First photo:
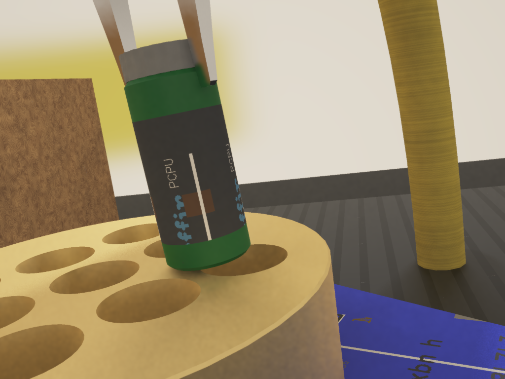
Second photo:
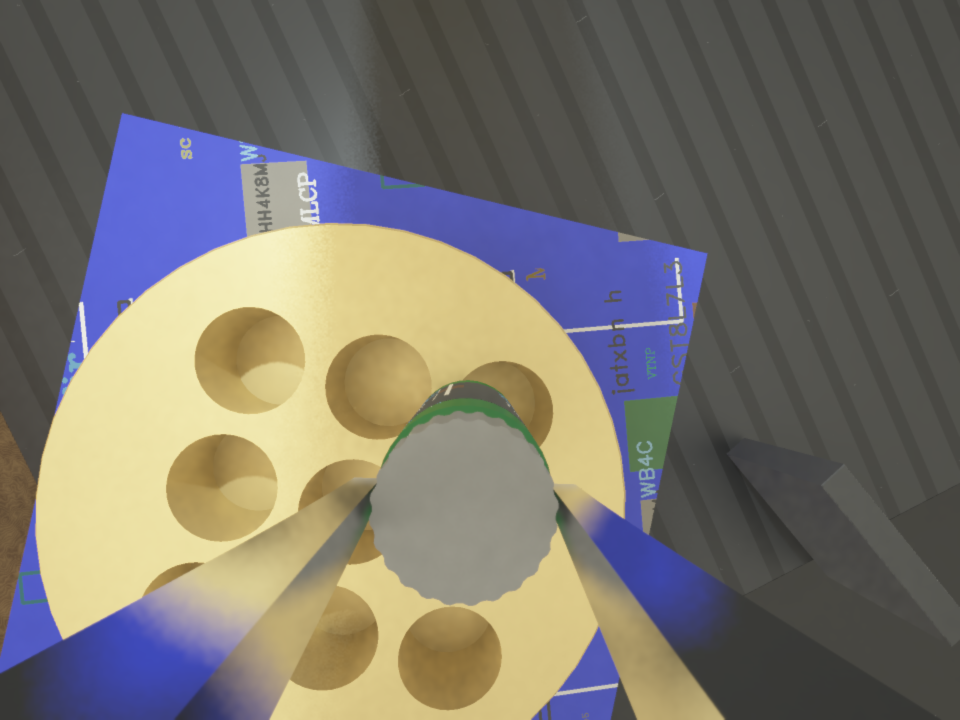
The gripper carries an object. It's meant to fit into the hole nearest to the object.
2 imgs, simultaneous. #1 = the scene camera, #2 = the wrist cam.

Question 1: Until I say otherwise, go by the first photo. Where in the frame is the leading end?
(209, 255)
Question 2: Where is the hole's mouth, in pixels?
(243, 258)
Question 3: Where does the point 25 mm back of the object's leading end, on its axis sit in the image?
(198, 207)
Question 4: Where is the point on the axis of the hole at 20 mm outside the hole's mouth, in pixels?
(237, 219)
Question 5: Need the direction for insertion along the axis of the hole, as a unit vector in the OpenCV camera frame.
[0.14, 0.97, 0.19]
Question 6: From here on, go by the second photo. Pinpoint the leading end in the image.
(467, 430)
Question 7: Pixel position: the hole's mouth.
(502, 412)
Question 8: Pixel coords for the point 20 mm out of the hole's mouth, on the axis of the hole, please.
(508, 418)
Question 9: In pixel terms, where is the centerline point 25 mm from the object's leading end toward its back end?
(466, 442)
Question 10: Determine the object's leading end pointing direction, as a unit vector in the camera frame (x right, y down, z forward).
[-0.02, -0.03, 1.00]
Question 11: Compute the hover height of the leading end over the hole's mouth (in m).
0.0027
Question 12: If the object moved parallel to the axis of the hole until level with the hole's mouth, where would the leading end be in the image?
(466, 429)
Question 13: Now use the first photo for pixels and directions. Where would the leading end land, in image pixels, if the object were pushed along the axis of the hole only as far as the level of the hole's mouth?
(210, 261)
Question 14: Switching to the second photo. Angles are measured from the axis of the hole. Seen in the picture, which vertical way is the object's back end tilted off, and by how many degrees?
Down, 1.5°
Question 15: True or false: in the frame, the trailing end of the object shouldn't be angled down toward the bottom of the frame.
True
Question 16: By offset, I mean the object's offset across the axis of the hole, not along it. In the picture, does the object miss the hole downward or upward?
It misses downward in the picture.
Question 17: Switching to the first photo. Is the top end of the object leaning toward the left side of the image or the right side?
Left side
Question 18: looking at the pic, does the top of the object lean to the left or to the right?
left
